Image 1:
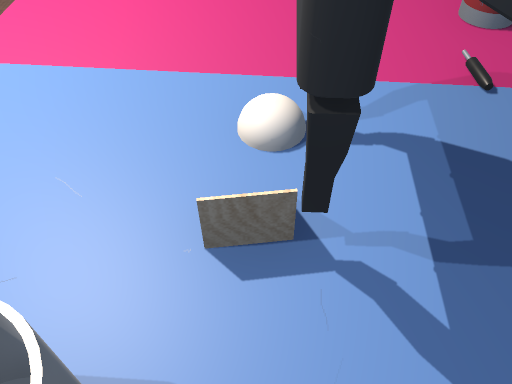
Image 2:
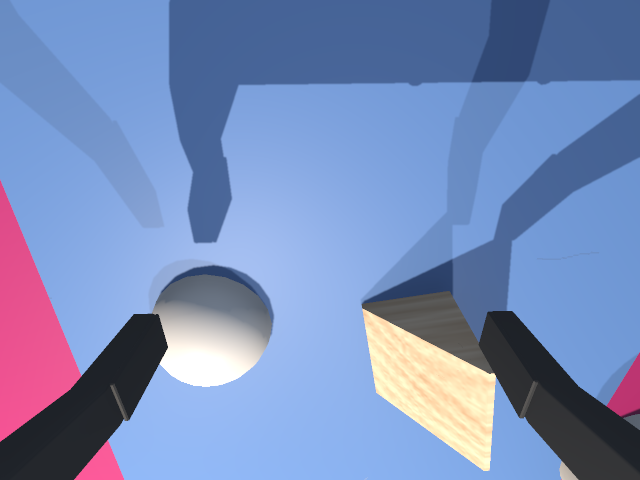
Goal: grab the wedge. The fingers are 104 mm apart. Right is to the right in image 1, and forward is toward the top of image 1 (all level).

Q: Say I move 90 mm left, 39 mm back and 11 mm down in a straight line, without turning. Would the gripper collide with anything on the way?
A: Yes
